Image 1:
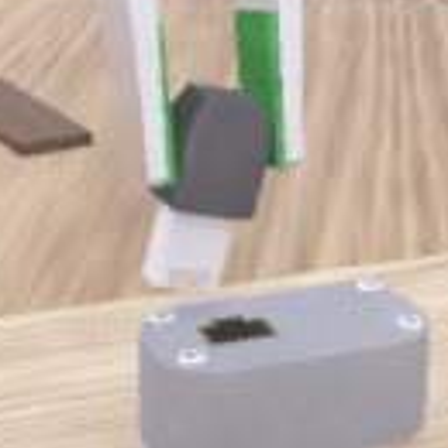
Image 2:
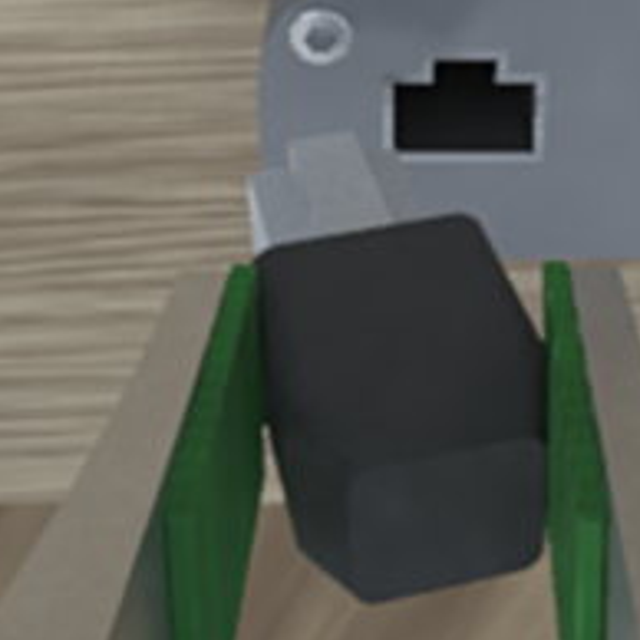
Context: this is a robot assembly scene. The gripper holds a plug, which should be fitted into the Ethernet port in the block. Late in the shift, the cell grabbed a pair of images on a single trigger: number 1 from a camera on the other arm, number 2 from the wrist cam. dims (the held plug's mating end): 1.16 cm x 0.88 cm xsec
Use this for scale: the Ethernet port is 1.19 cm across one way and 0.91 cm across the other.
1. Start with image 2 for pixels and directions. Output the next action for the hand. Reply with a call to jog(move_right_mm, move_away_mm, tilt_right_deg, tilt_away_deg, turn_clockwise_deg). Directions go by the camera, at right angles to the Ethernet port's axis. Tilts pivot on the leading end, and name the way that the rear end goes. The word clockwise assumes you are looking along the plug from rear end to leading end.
jog(11.3, -0.1, -15, 1, 2)
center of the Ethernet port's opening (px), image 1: (237, 331)
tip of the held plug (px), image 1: (178, 283)
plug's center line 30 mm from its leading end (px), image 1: (219, 123)
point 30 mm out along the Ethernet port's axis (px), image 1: (239, 176)
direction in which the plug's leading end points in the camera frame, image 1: [-0.25, 0.96, 0.13]
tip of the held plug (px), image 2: (323, 194)
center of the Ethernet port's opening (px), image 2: (464, 118)
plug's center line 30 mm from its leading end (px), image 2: (425, 459)
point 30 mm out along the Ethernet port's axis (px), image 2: (478, 355)
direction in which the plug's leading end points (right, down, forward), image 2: [-0.26, -0.43, 0.86]
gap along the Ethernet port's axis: 11.1 mm
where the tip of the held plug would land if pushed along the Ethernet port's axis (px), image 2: (329, 118)
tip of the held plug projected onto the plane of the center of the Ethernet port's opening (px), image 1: (178, 341)
